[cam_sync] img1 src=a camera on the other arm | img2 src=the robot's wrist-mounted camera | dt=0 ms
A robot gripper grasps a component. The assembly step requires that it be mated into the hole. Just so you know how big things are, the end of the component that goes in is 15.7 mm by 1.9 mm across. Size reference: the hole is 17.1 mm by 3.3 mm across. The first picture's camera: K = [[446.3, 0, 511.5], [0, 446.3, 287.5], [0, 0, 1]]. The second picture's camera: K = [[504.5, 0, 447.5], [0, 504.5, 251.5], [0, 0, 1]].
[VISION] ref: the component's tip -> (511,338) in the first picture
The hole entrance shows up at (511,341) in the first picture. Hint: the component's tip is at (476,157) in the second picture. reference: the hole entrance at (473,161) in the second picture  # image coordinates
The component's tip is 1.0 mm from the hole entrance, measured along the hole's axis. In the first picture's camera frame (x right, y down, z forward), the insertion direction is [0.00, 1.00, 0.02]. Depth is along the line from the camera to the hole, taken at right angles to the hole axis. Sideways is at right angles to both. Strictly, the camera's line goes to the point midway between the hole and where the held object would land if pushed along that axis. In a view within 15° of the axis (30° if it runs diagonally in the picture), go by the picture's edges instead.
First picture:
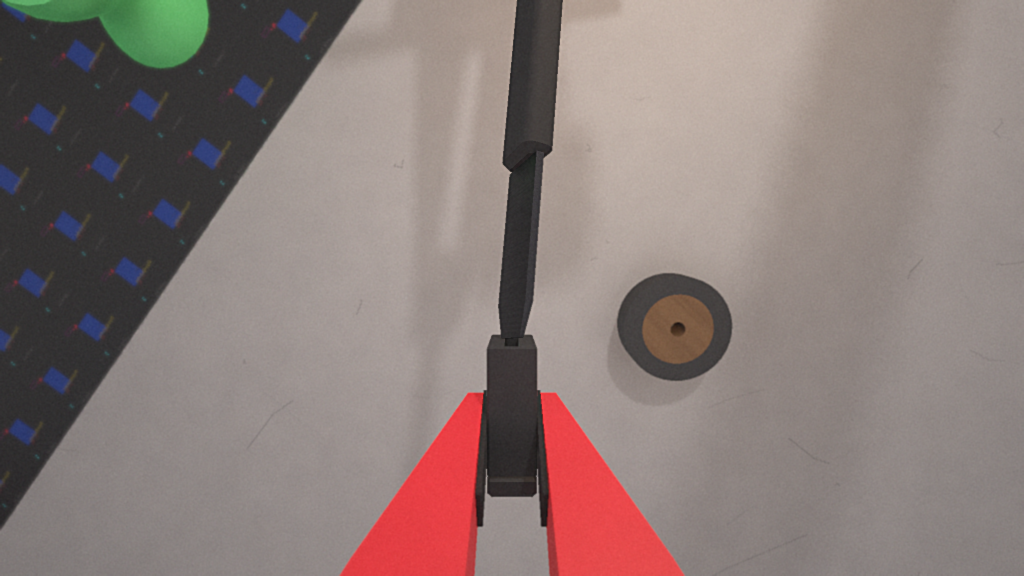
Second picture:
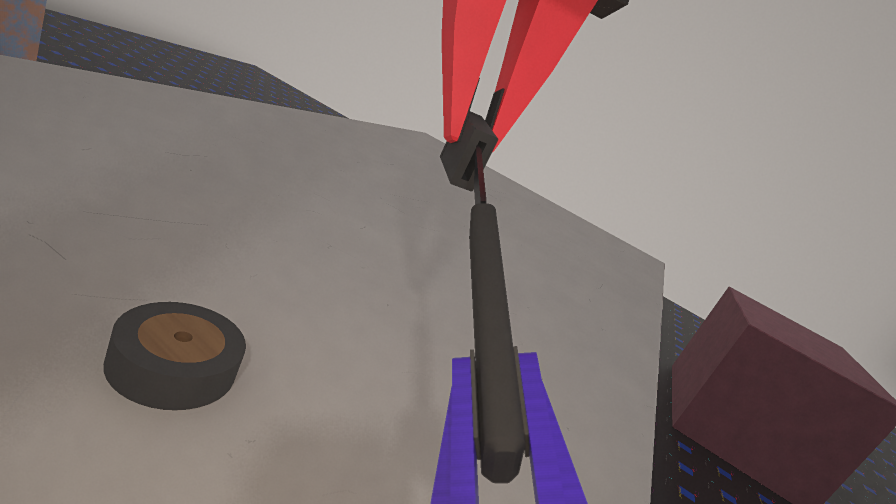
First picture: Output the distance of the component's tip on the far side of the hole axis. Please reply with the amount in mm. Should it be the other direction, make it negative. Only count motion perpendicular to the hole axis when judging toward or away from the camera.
-2

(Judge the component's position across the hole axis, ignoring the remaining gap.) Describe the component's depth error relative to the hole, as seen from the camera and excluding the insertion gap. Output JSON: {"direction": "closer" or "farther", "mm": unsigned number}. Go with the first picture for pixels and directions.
{"direction": "closer", "mm": 2}

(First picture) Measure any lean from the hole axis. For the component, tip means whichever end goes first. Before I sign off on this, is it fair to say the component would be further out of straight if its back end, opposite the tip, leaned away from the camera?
Yes

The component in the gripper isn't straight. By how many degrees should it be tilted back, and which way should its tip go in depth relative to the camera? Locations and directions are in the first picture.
11°, tip away from the camera

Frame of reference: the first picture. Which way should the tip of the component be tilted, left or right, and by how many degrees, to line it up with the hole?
Right, 5 degrees

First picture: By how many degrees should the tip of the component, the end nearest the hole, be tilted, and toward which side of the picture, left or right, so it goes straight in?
5° to the right

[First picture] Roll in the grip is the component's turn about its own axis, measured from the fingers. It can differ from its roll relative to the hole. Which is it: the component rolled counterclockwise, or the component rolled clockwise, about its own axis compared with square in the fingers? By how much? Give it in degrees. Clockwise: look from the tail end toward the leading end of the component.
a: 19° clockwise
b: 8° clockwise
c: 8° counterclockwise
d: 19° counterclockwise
b

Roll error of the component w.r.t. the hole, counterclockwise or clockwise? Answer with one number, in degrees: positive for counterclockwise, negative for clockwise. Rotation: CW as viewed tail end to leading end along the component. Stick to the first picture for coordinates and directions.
24

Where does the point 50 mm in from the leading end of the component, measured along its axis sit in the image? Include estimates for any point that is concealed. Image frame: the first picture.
(527,137)

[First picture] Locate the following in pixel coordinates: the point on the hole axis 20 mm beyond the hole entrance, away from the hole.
(511,256)

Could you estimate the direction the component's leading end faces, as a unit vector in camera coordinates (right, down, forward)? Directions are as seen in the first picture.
[-0.08, 0.98, -0.17]

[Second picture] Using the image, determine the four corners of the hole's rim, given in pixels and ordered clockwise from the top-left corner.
(479,140), (486,143), (468,181), (461,178)

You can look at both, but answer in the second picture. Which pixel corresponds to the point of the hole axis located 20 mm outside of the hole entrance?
(484,181)

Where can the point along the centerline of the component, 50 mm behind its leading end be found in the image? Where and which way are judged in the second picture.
(483,233)

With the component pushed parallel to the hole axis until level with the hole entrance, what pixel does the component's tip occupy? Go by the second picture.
(476,157)

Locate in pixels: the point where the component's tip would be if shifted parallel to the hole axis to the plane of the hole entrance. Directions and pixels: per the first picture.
(511,342)

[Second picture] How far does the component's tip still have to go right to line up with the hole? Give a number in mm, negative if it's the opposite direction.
-2

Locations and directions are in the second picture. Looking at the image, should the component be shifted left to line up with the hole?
Yes

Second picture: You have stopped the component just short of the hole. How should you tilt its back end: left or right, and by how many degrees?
Right, 11°

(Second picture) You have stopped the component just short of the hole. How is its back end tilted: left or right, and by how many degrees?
Left, 11°
